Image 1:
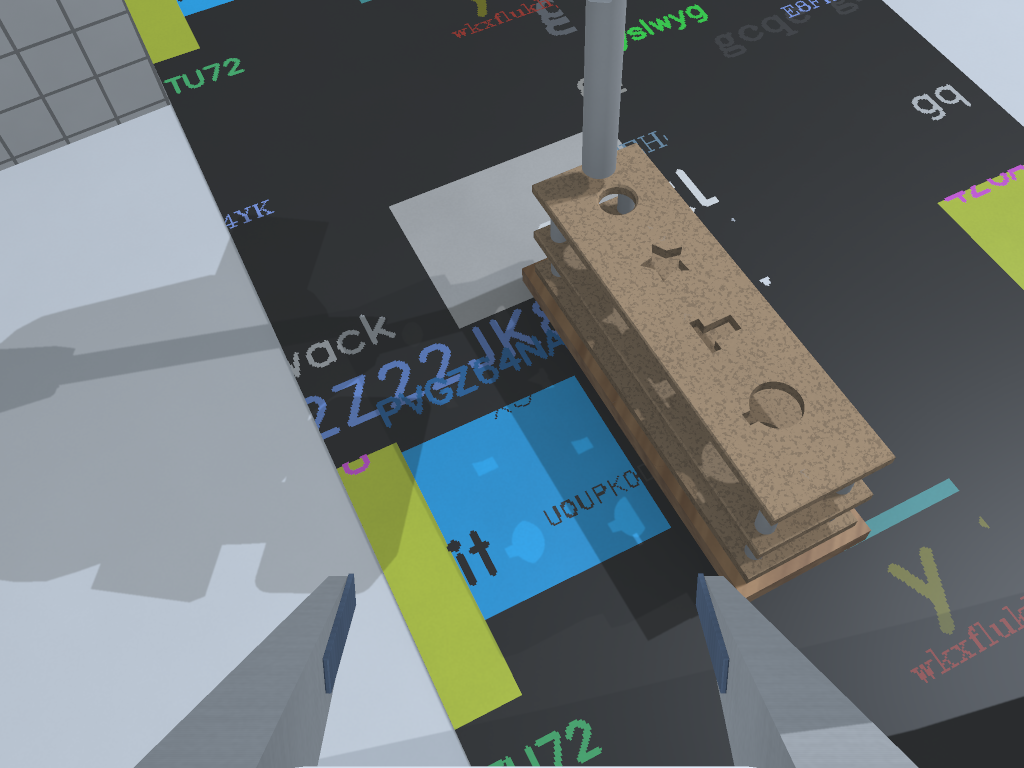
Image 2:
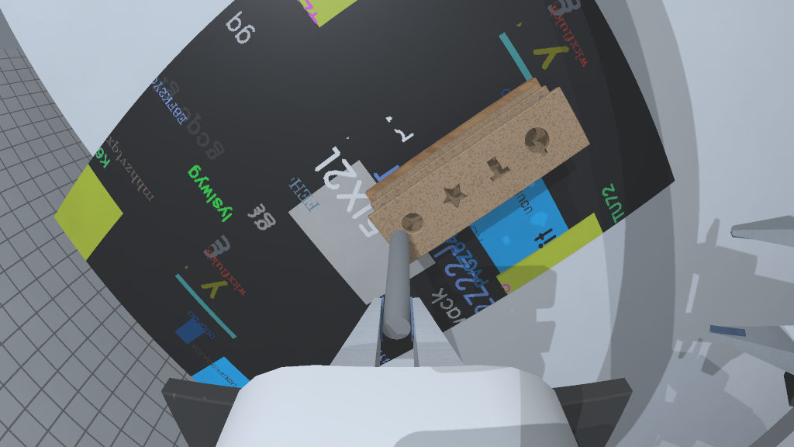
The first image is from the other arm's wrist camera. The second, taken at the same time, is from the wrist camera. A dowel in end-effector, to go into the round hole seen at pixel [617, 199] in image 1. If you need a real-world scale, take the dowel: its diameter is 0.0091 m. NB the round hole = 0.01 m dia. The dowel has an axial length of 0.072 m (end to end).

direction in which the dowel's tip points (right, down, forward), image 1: [0.03, 0.55, 0.83]

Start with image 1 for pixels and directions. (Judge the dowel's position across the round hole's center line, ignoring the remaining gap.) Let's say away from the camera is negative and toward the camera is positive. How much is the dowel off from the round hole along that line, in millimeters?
-7 mm
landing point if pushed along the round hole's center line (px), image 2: [399, 234]
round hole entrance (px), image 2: [412, 223]
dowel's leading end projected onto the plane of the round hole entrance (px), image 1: [598, 179]
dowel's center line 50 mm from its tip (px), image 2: [397, 292]
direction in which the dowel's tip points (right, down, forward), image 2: [0.02, -0.36, 0.93]
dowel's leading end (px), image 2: [399, 238]

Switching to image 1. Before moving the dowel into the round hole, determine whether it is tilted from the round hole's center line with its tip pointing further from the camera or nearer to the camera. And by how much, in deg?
nearer, 1°

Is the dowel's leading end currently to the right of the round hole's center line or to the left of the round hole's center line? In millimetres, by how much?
left, 5 mm

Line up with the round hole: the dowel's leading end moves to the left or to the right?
right
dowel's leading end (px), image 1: [598, 166]
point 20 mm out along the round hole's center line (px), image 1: [621, 143]
